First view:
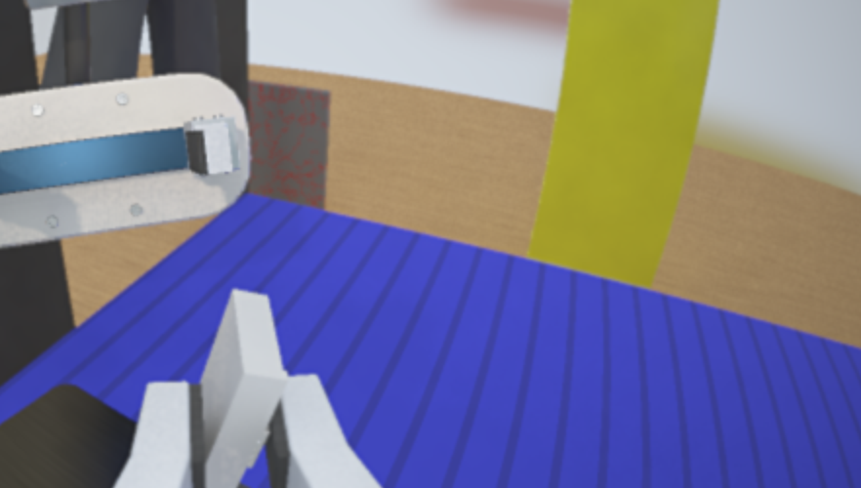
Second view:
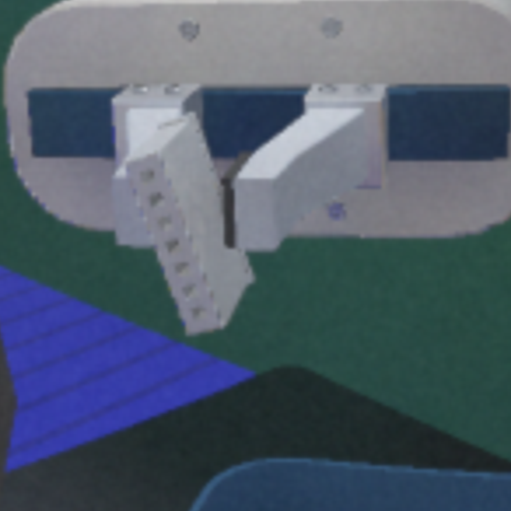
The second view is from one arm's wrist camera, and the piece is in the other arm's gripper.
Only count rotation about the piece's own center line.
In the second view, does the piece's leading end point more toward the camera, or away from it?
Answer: Toward
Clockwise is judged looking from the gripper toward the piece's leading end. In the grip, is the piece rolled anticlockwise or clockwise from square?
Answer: Clockwise
